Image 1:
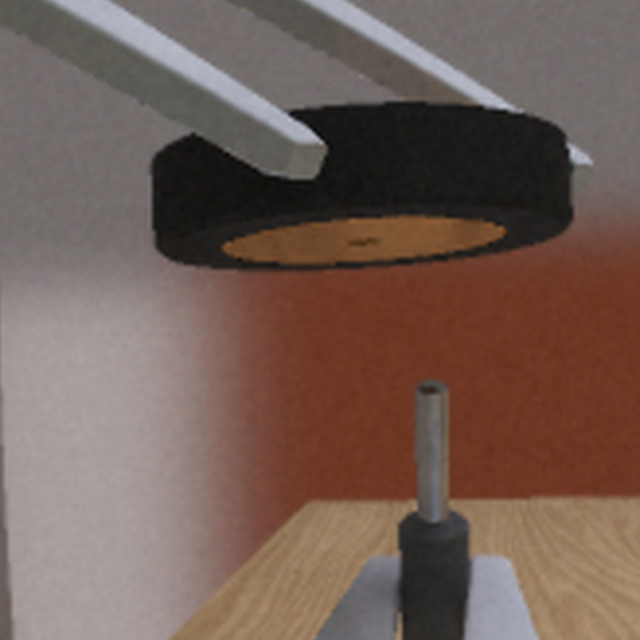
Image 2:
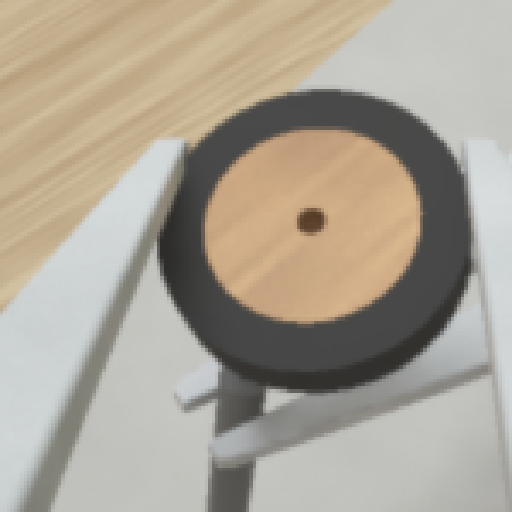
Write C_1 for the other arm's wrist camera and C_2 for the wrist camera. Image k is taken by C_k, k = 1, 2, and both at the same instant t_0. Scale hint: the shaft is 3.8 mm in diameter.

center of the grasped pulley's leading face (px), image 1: (364, 242)
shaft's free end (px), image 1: (431, 383)
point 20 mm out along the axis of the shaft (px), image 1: (429, 212)
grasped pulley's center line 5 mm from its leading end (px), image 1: (361, 196)
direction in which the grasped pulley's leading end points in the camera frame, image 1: [0.06, 1.00, 0.07]
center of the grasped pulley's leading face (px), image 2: (321, 251)
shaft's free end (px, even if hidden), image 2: (253, 310)
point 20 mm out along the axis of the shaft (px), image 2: (264, 225)
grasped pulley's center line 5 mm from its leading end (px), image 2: (316, 236)
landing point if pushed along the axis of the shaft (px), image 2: (306, 326)
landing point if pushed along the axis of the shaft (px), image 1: (368, 400)

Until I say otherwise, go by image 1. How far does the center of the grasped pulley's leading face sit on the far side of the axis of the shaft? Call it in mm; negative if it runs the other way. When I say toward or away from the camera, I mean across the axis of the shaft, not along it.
-5.3

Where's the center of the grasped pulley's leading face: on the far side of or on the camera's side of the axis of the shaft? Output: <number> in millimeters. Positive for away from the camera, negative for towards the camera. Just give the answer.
-5.3

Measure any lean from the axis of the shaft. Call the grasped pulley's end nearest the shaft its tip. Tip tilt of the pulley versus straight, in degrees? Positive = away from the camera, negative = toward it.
-22°

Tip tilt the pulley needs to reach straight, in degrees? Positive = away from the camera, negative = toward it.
+22°

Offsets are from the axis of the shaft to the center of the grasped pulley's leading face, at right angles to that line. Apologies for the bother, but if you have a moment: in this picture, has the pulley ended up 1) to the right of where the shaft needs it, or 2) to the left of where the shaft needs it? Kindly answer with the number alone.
2

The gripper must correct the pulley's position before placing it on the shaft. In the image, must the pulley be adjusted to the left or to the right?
To the right

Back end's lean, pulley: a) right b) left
b

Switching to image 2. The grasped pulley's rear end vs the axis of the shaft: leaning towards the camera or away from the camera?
towards
